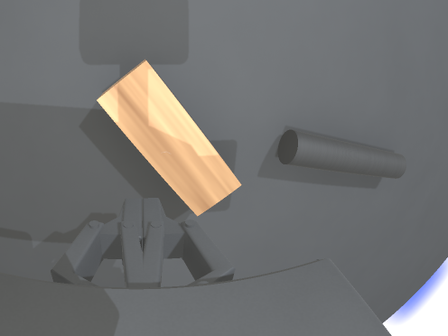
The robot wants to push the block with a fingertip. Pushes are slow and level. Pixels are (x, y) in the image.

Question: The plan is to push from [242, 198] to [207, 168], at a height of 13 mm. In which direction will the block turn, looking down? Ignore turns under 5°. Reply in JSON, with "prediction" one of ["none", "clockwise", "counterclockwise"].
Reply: {"prediction": "none"}
